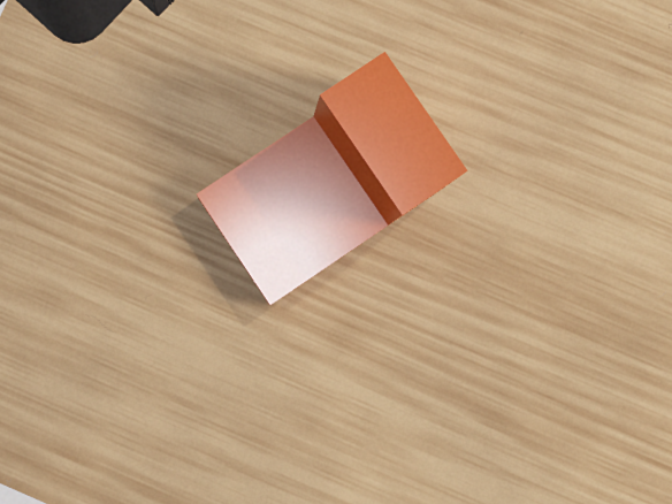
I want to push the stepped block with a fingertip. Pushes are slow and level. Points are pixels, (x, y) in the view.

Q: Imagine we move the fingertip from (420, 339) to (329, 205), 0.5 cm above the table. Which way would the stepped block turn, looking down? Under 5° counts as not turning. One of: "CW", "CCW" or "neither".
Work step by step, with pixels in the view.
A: In the view, it goes mostly up.
The center of mass is at (352, 168). Projected to the push's height, it's at (348, 173).
The push's line passes left of the center of mass.
Pushing up, left of the center of mass, turns it clockwise.
Answer: CW
